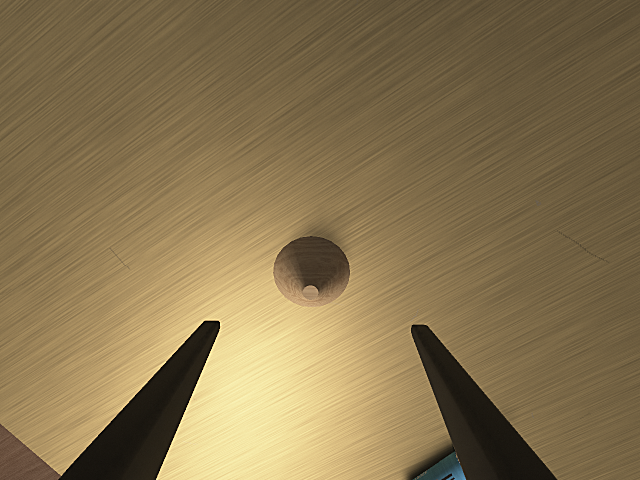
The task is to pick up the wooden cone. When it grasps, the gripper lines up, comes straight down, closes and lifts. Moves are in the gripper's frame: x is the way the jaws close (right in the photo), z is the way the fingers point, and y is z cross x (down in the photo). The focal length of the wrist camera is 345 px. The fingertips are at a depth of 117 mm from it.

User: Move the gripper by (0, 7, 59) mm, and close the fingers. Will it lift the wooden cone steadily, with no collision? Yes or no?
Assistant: No

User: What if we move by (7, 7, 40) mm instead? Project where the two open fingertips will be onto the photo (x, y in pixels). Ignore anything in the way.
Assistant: (260, 292) and (402, 295)

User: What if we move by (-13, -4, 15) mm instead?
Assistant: (196, 294) and (368, 297)

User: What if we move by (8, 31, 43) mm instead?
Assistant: (265, 333) and (399, 336)

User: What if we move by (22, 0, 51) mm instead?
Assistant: (294, 268) and (429, 271)
